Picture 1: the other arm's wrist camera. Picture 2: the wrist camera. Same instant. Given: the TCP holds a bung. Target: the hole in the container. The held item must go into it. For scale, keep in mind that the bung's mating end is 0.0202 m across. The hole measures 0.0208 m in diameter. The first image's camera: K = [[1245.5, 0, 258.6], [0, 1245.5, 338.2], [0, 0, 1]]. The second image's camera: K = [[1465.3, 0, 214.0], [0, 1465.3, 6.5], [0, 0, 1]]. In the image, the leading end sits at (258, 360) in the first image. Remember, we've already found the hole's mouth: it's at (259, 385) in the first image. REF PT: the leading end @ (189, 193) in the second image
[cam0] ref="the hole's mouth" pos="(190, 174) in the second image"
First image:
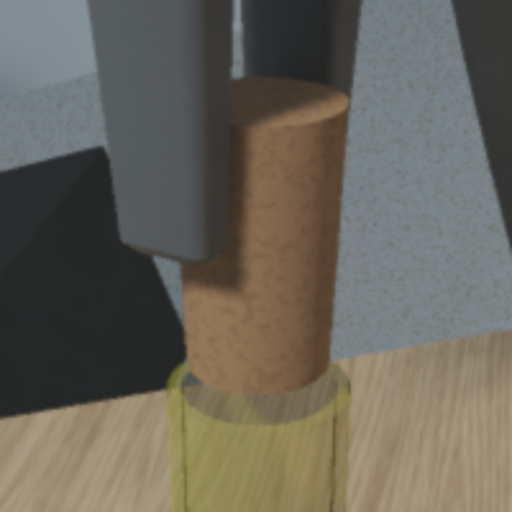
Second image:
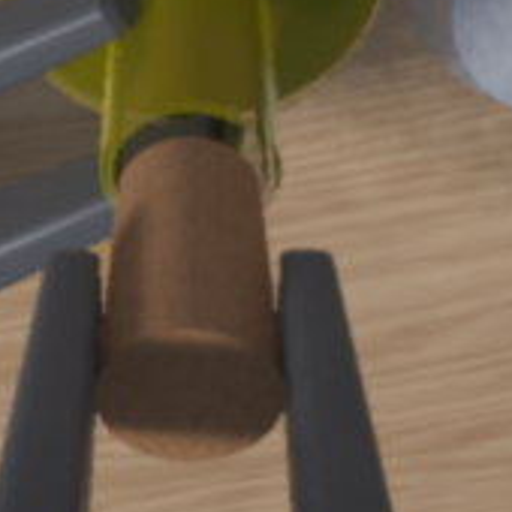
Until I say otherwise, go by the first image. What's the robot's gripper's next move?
It's lined up and straight, so slide it straight in.
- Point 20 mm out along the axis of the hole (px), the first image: (259, 245)
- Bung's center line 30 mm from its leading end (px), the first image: (258, 139)
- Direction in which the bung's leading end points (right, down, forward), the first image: [0.00, 0.89, 0.45]
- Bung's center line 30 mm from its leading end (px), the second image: (190, 365)
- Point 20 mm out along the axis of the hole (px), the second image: (190, 280)
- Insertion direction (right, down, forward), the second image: [-0.02, -0.55, 0.83]
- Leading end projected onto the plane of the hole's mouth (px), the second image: (189, 173)
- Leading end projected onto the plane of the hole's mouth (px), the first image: (258, 385)
